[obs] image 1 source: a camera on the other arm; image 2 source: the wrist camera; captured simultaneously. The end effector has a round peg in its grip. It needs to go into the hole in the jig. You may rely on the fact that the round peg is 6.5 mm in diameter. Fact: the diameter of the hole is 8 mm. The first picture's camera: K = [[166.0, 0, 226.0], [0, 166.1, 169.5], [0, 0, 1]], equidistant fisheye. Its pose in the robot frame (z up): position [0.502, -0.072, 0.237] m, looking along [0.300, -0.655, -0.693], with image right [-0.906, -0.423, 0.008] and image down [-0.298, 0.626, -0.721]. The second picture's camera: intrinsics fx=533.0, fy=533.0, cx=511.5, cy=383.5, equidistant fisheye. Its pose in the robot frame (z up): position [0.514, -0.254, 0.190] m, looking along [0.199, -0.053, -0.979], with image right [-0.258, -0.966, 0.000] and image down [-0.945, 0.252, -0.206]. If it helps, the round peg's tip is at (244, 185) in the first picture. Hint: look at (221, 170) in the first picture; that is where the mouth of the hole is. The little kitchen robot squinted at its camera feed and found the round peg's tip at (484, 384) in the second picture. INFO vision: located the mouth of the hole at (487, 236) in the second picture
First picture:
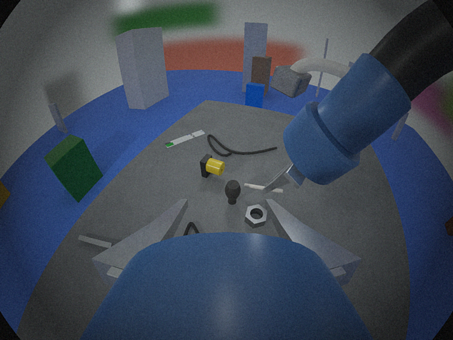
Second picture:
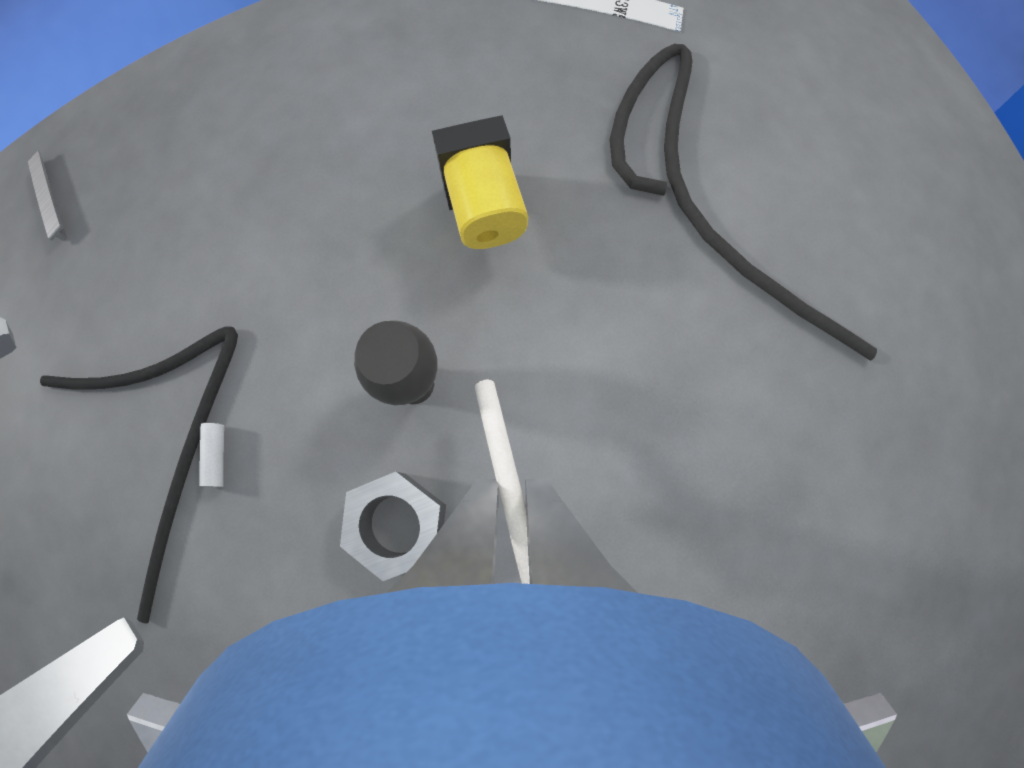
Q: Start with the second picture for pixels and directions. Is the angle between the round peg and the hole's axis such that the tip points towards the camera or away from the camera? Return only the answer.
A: Away
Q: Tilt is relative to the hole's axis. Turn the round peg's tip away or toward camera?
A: toward
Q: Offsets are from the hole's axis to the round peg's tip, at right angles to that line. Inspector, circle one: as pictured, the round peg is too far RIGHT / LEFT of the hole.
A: Left
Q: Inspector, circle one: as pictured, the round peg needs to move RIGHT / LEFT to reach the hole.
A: Right
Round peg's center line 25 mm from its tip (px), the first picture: (258, 187)
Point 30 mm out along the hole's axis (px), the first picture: (236, 175)
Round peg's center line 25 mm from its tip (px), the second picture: (501, 455)
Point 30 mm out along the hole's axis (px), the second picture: (509, 313)
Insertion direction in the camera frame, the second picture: [-0.26, -0.95, 0.20]
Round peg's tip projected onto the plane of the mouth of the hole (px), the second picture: (448, 246)
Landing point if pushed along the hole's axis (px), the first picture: (218, 175)
